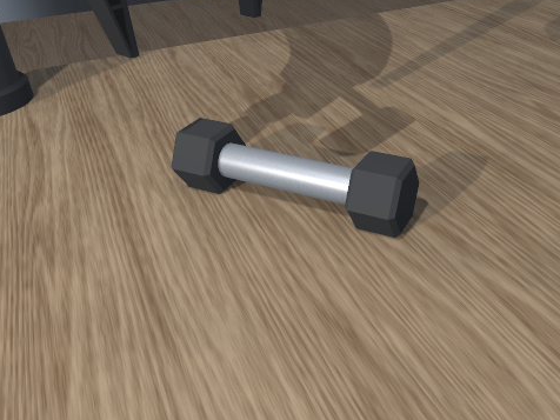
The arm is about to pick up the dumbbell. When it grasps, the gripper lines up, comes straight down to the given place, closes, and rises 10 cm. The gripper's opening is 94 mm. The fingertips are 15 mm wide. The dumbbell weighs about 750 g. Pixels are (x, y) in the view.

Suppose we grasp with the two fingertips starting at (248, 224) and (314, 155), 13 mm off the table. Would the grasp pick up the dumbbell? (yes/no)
yes
